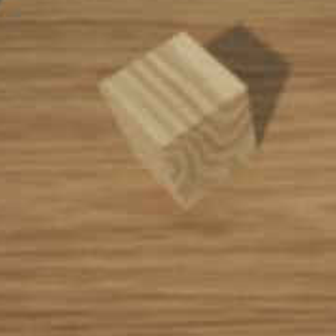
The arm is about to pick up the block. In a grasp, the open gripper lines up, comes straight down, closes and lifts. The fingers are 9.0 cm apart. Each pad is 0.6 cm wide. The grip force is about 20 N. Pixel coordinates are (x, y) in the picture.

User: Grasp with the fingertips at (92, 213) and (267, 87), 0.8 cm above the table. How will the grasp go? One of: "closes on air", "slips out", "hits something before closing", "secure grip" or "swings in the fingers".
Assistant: secure grip
